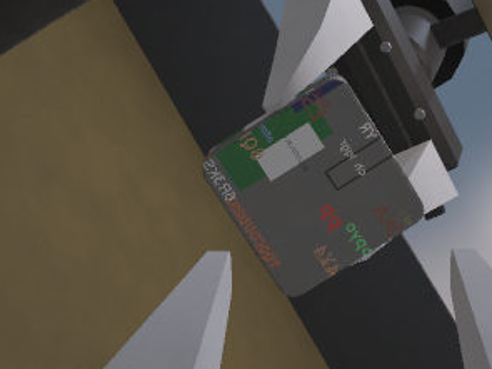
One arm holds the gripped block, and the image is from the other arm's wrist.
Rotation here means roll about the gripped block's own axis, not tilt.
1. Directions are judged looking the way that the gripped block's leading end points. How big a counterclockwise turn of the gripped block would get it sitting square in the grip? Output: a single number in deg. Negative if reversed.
5

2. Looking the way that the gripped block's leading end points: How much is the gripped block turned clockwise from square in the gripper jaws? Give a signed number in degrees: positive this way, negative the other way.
5

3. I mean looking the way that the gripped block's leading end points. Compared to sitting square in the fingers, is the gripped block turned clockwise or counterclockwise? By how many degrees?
5 degrees clockwise

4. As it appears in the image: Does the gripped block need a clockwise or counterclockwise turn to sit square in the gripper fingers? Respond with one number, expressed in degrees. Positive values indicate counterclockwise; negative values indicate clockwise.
-5
